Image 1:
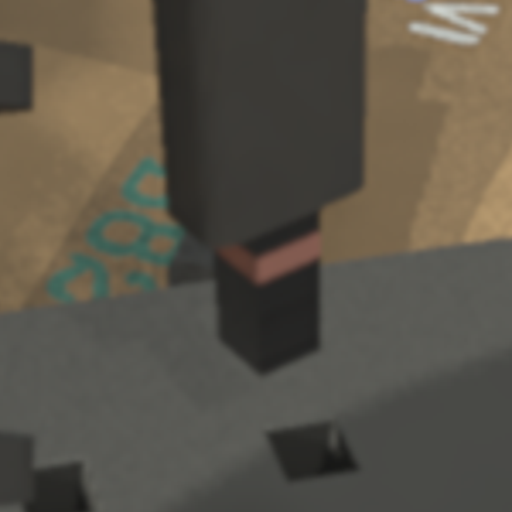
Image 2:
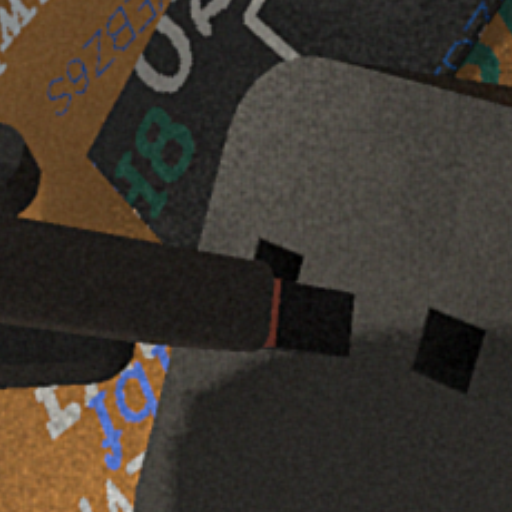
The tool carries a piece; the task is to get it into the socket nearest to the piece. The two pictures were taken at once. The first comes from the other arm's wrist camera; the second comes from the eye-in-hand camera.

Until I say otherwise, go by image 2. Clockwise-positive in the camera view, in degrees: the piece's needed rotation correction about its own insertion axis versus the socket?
18°

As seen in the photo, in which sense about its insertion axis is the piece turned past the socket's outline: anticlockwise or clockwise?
anticlockwise

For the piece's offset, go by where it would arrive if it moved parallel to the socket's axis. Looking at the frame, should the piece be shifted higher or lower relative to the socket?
Lower

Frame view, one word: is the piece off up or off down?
up

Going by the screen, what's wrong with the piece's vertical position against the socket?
It's high

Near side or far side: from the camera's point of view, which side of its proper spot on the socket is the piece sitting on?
Far side

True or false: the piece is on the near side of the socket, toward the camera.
False

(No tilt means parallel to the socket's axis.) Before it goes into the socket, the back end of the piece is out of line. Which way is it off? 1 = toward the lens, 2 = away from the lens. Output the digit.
2

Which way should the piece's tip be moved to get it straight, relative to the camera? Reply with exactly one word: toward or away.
away

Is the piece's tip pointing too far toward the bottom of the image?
Yes

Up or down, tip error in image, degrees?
Down 6°

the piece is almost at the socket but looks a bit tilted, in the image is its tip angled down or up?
its tip is angled down.
